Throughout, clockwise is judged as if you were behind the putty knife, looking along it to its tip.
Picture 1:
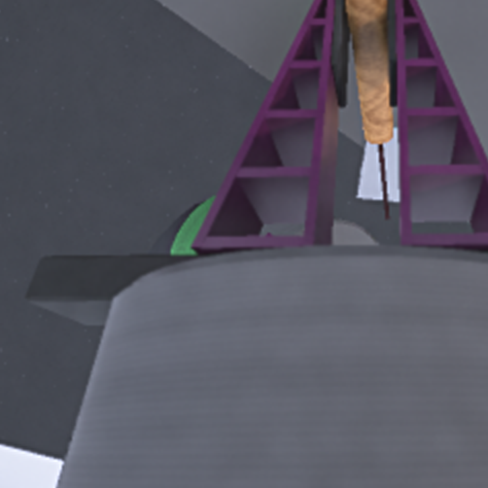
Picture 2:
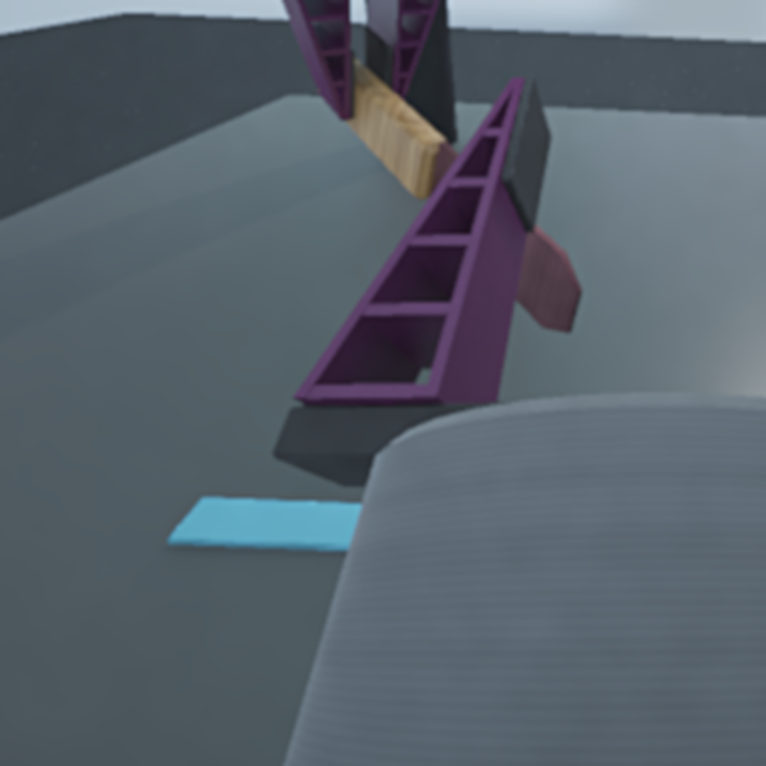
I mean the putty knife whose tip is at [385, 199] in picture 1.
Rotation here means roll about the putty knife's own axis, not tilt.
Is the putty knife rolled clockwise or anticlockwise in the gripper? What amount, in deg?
anticlockwise, 6.0°
